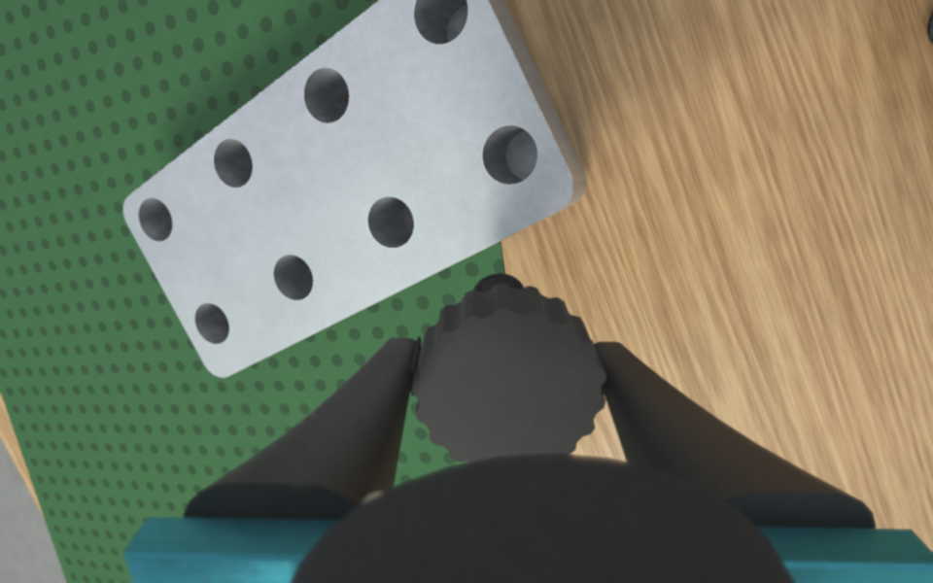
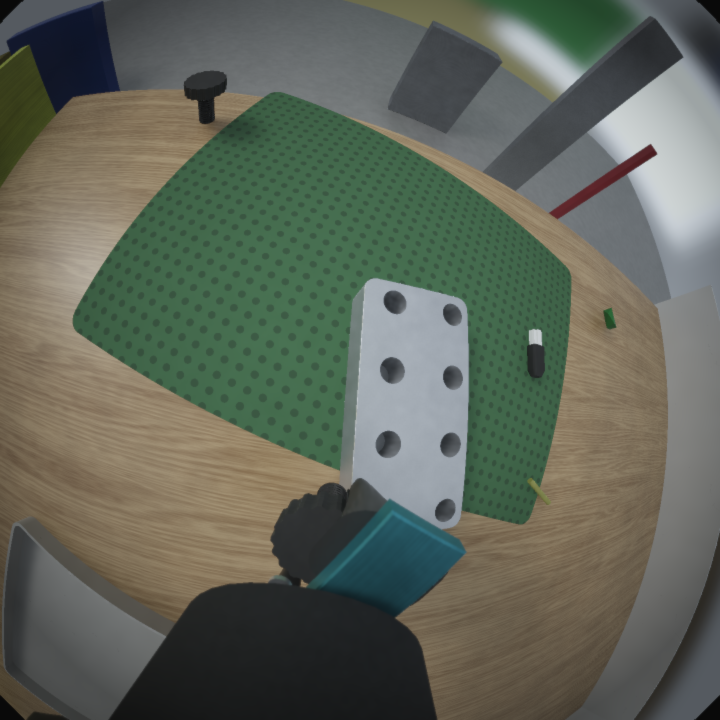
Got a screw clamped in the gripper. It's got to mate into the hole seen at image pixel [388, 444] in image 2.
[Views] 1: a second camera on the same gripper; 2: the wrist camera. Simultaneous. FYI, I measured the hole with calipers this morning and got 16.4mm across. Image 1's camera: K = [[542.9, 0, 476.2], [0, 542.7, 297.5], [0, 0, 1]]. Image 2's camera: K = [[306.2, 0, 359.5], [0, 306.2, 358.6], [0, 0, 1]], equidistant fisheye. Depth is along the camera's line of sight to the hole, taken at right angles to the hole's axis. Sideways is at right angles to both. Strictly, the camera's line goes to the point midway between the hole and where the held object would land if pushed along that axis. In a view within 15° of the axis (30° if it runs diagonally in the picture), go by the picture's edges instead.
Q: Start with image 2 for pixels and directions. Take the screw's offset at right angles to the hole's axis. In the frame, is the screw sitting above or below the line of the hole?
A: Below
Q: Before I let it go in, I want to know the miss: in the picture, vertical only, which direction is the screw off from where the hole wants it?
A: Down
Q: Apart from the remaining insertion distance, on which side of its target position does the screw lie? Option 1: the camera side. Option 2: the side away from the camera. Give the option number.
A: 1
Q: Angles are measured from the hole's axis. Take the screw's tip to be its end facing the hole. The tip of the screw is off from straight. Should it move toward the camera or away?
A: toward
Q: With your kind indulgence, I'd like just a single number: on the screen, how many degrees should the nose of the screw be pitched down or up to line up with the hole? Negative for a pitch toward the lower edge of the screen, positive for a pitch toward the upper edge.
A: -18°
